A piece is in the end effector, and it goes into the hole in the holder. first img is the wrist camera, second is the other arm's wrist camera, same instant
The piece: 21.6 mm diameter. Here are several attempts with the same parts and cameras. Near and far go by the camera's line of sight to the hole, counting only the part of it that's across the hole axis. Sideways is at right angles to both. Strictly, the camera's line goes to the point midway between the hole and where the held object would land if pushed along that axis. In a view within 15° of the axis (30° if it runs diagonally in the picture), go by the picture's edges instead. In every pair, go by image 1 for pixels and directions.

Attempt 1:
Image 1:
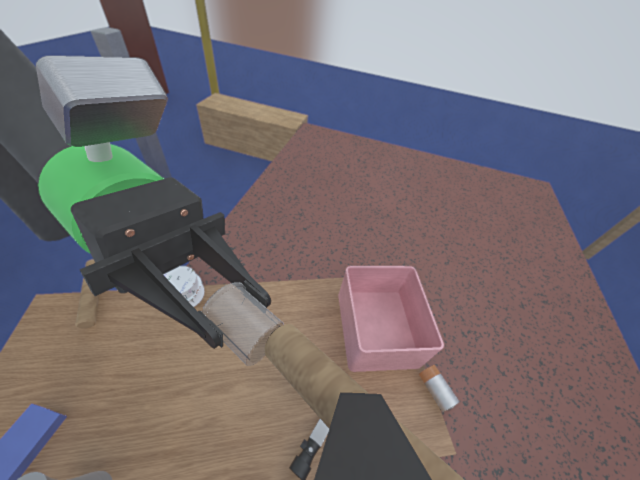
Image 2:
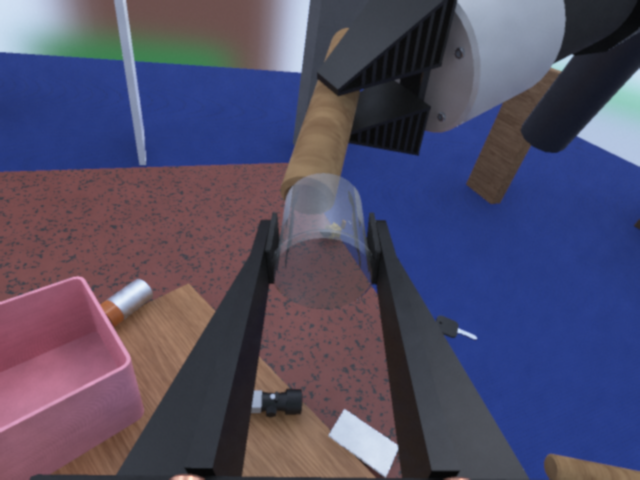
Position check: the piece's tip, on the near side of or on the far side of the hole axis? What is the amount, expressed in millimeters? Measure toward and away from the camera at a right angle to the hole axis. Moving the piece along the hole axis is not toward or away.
Far side, 2 mm
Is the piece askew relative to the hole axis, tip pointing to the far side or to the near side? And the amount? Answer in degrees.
Far side, 20.2°
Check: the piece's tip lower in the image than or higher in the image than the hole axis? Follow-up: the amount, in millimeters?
Higher, 6 mm

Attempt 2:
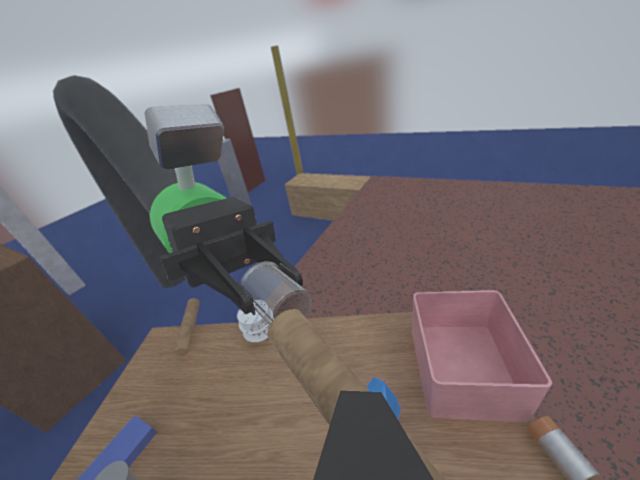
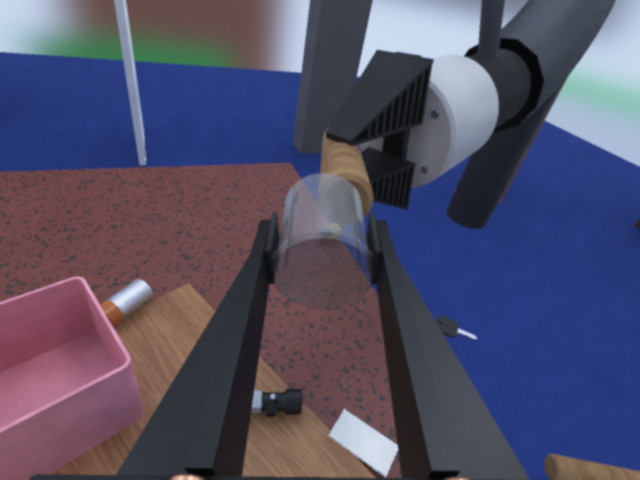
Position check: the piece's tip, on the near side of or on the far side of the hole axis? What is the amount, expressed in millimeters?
Near side, 4 mm
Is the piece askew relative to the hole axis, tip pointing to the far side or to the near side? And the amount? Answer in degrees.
Near side, 9.7°
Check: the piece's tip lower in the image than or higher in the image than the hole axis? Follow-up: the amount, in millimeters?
Lower, 8 mm
